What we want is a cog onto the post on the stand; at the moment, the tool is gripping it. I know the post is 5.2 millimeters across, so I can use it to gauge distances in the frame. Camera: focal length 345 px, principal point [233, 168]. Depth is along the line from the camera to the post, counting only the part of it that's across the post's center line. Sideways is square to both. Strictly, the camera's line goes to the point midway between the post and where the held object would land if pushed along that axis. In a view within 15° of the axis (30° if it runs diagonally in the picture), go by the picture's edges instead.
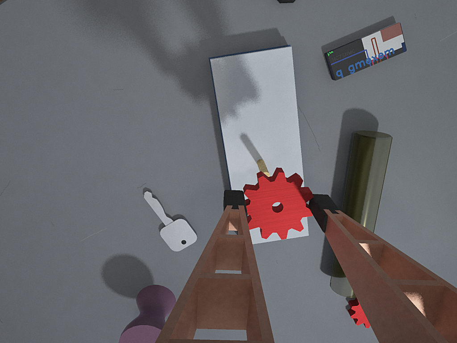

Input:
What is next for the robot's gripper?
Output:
It's lined up and straight, so push it straight on.
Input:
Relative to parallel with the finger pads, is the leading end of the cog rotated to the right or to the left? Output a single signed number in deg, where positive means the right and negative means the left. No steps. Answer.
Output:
0.0
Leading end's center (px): [275, 201]
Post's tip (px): [265, 175]
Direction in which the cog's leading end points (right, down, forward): [-0.04, -0.31, 0.95]
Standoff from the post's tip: 39 mm
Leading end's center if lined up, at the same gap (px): [275, 201]
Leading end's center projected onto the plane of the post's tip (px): [265, 176]
